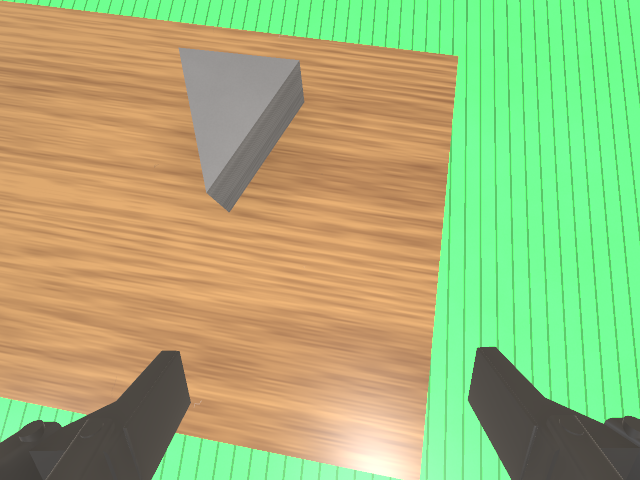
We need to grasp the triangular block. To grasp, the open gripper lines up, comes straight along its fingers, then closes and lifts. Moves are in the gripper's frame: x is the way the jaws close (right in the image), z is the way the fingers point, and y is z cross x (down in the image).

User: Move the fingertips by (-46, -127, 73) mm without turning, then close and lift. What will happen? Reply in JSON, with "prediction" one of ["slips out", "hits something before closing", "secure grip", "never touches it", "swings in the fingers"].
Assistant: {"prediction": "never touches it"}

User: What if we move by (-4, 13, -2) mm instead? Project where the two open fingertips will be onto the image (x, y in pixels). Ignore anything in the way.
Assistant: (179, 408) and (457, 406)

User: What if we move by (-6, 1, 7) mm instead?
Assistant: (178, 364) and (444, 361)

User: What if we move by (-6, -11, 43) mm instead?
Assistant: (209, 291) and (420, 288)
